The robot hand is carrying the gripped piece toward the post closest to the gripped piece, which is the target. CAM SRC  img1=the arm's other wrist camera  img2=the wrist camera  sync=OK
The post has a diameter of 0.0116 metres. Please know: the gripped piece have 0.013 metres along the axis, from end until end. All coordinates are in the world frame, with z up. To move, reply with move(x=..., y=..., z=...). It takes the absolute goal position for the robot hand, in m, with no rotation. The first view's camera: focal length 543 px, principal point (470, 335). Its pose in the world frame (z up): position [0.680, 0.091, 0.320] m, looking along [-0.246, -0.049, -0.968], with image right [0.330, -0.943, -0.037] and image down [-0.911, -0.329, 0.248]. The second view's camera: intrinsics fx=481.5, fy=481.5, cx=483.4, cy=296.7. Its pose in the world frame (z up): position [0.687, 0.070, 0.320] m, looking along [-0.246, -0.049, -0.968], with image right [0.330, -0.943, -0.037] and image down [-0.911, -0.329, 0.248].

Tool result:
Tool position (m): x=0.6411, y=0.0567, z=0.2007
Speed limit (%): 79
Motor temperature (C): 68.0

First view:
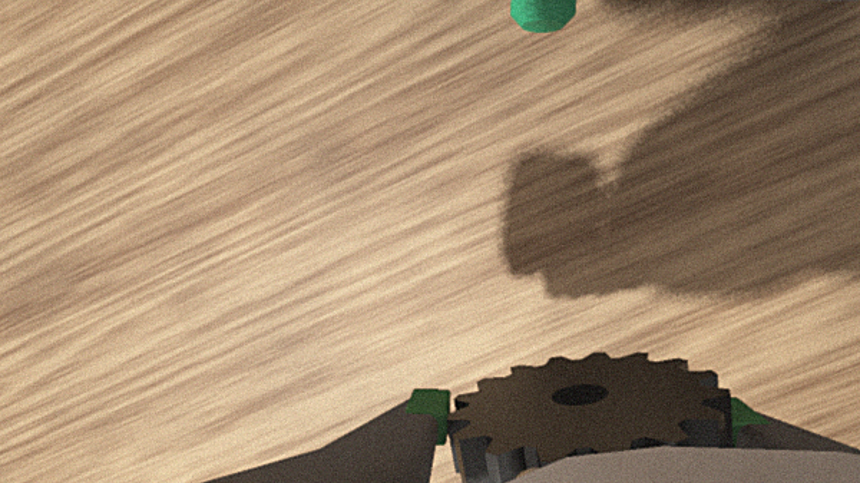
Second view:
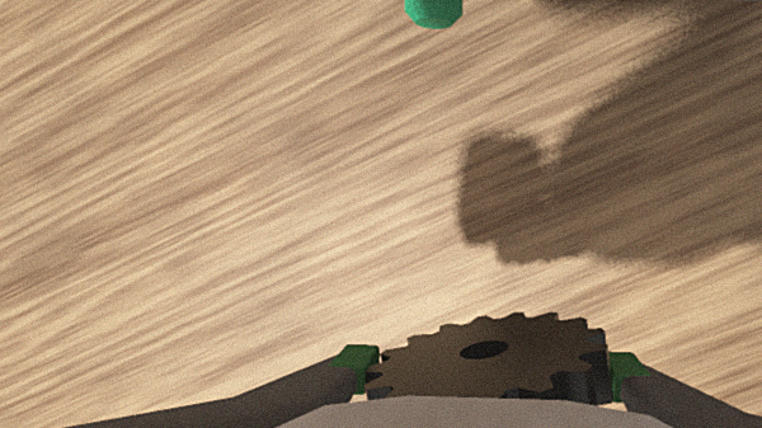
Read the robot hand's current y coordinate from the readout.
0.0567
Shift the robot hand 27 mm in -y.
move(x=0.6411, y=0.0297, z=0.2007)
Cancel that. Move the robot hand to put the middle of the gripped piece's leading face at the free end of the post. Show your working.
Now at x=0.6411, y=0.0567, z=0.2007
Move by x=0.0625, y=0.0326, z=0.0000
x: 0.6411 + 0.0625 = 0.7036
y: 0.0567 + 0.0326 = 0.0893
z: 0.2007 + 0.0000 = 0.2007
Answer: move(x=0.7036, y=0.0893, z=0.2007)
